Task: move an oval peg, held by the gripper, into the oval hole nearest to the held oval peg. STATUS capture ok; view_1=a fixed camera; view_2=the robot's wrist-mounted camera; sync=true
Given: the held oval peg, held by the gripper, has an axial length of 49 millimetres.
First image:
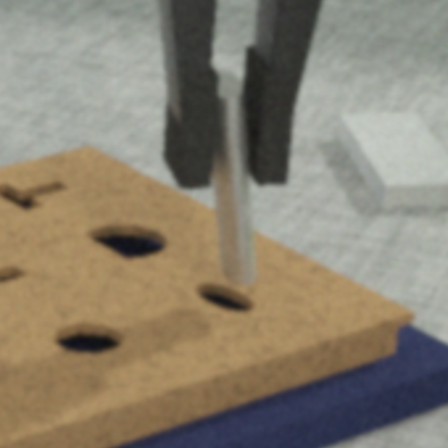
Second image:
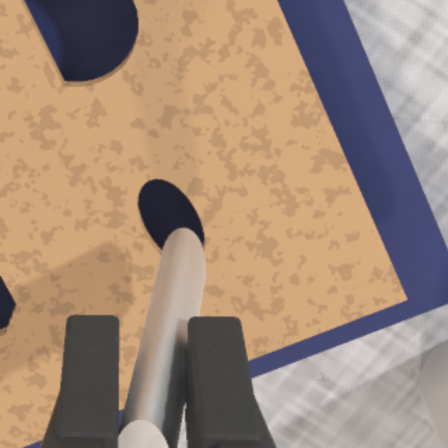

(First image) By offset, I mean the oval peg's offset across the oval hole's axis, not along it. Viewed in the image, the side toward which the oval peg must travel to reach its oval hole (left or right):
Left

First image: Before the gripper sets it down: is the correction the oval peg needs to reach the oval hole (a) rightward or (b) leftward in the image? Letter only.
b

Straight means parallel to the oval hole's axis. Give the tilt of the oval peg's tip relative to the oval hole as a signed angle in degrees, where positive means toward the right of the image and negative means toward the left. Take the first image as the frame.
+7°

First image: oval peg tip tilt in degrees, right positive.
7

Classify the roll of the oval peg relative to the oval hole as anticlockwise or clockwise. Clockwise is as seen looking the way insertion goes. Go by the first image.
Clockwise

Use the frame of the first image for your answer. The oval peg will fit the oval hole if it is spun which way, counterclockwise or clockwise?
counterclockwise

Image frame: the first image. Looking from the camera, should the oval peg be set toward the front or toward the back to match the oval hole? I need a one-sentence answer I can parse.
It should be set toward the back.

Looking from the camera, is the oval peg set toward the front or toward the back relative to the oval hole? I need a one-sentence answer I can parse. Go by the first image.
It is set toward the front.

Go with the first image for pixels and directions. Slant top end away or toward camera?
away

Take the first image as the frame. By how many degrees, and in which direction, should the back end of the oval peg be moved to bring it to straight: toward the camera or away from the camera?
6°, away from the camera
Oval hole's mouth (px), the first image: (224, 297)
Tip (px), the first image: (238, 269)
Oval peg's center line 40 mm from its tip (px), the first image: (226, 120)
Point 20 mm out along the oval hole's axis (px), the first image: (228, 222)
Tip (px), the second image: (183, 269)
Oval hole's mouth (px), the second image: (171, 223)
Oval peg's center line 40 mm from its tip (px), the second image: (151, 422)
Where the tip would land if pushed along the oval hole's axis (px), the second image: (181, 244)
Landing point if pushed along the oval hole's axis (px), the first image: (236, 304)

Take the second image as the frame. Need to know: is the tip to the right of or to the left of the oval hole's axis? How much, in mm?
Right, 1.5 mm

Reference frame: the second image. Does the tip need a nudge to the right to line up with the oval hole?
No

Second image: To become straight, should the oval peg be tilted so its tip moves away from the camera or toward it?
It should be tilted so its tip moves away from the camera.

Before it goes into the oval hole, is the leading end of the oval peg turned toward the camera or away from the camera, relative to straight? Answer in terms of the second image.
toward
